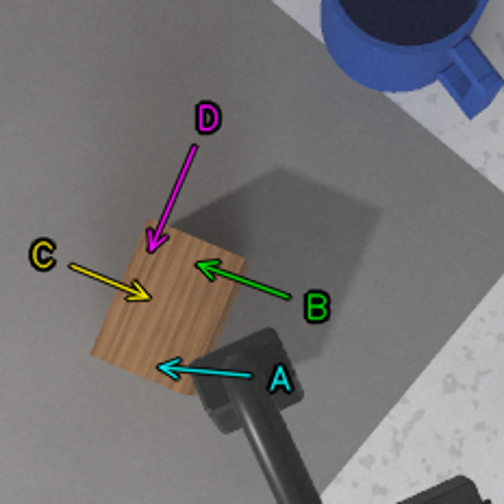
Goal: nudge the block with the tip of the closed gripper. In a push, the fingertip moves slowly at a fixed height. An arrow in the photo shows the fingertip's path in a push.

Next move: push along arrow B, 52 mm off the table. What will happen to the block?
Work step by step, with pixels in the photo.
The push goes from (288, 297) to (199, 264).
In the photo, it goes mostly left.
The center of mass is at (172, 309). Projected to the push's height, it's at (168, 307).
The push's line passes above the center of mass.
Pushing left, above the center of mass, turns it counterclockwise.
Answer: It slides, and turns counterclockwise by about 30° (seen from above).
